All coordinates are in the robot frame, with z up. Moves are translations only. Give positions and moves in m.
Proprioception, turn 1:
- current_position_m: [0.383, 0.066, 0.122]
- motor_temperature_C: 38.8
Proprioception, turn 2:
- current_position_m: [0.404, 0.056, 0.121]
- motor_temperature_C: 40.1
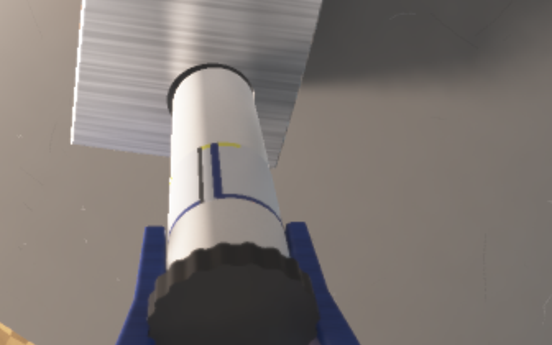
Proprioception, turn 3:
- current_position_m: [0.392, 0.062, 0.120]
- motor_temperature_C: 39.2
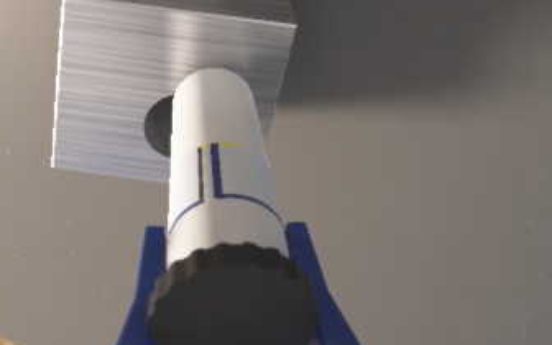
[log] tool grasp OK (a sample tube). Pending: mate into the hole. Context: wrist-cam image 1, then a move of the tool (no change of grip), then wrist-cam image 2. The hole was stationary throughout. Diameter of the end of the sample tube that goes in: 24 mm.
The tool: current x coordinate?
0.392
